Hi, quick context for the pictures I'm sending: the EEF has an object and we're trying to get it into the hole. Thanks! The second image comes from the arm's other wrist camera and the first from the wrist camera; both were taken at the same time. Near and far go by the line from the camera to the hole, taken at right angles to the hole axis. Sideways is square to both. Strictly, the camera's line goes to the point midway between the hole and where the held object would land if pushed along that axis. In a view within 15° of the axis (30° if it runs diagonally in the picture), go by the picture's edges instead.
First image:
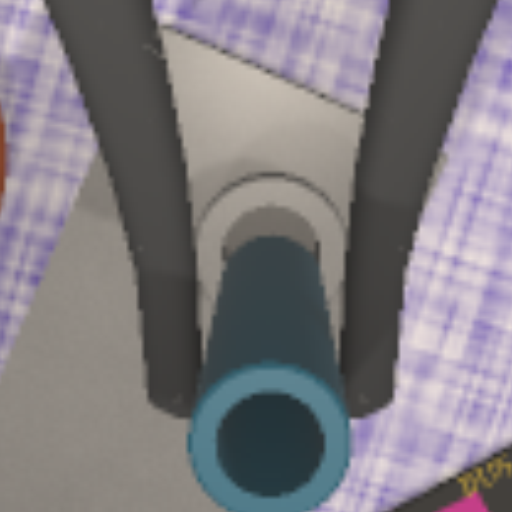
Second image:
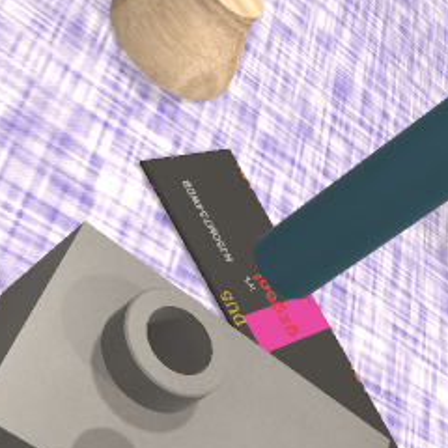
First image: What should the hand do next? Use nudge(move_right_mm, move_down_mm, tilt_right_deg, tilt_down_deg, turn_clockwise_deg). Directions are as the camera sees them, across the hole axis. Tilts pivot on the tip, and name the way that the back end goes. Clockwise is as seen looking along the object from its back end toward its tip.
nudge(0.0, -0.2, 0, 0, 0)
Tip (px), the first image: (271, 285)
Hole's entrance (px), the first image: (271, 253)
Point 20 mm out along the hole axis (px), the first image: (271, 274)
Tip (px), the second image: (285, 266)
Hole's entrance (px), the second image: (180, 340)
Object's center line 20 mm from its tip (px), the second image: (371, 204)
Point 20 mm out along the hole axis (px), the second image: (254, 287)
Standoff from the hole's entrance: 27 mm
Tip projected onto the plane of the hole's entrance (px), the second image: (181, 340)
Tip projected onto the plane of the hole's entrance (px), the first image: (271, 255)
